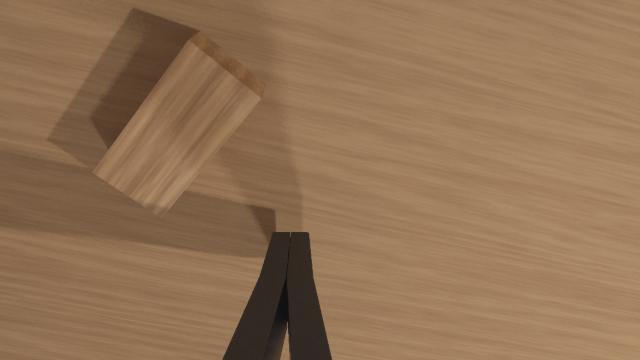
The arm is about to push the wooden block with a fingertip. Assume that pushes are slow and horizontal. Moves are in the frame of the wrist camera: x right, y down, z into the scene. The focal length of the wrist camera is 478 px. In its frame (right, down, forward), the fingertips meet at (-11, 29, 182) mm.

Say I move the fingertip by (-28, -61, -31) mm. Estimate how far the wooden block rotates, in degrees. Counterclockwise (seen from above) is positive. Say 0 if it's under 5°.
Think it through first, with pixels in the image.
The push goes from (291, 256) to (198, 79).
In the image, it goes mostly up.
The center of mass is at (180, 128). Projected to the push's height, it's at (177, 131).
The push's line passes right of the center of mass.
Pushing up, right of the center of mass, turns it counterclockwise.
Answer: 42
